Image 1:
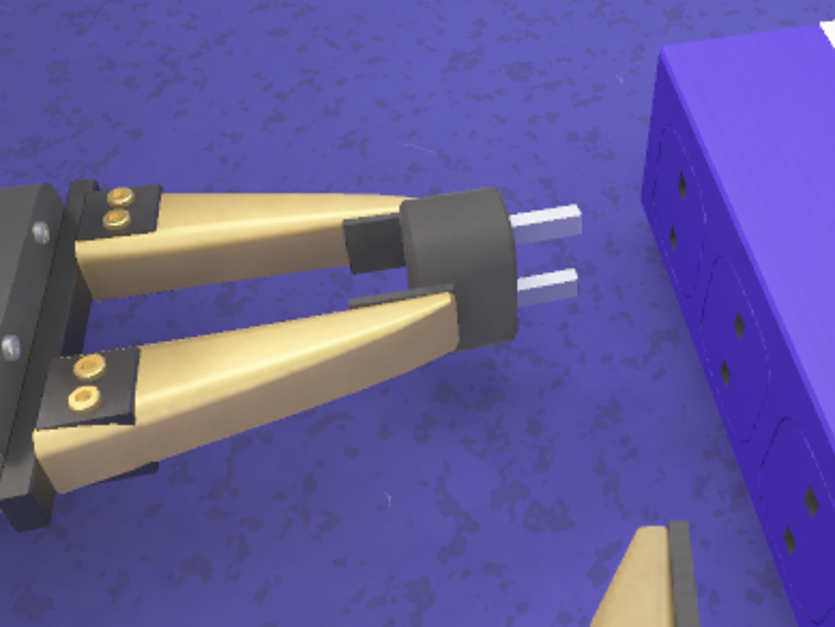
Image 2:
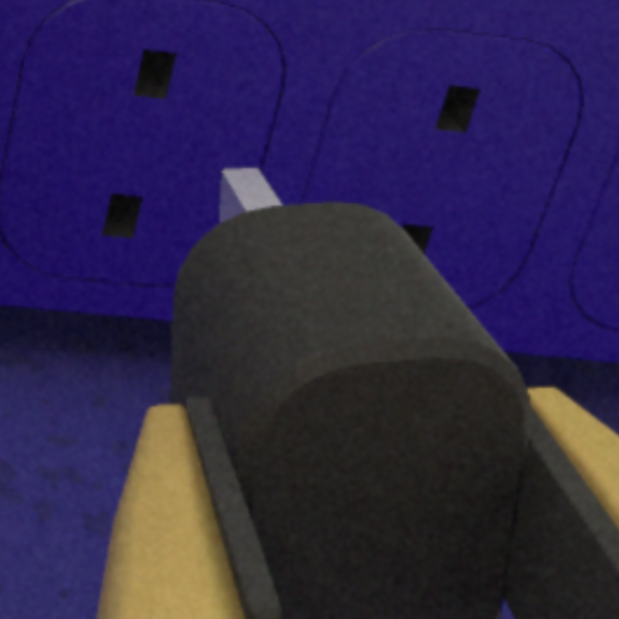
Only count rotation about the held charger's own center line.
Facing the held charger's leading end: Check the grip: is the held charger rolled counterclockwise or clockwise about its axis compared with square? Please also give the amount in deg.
0°
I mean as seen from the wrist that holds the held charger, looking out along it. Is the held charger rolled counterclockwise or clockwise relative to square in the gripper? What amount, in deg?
0°
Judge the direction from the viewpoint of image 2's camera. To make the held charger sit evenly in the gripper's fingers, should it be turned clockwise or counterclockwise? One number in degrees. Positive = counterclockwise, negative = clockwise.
0
